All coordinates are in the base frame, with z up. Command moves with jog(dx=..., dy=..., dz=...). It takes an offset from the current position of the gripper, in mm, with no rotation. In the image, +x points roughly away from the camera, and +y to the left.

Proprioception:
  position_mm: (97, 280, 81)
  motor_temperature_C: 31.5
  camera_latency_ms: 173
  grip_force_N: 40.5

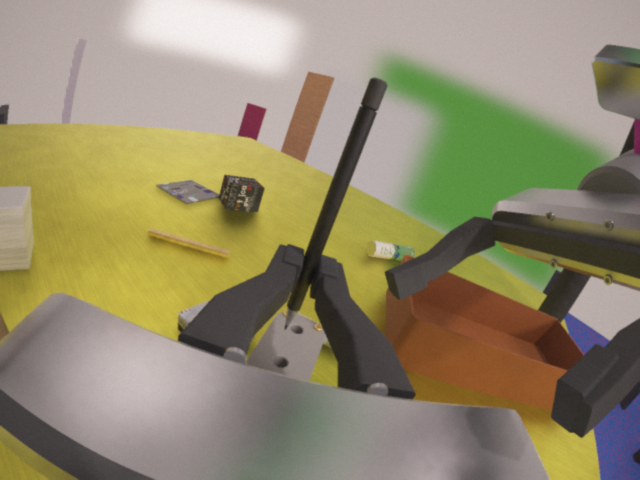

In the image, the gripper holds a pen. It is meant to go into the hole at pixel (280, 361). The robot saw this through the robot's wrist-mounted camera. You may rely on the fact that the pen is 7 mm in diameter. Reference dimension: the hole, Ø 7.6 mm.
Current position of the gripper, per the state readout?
(97, 280, 81)
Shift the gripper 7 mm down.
jog(dx=0, dy=0, dz=-7)
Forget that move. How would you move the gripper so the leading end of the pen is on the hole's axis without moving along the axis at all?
jog(dx=-16, dy=-3, dz=0)
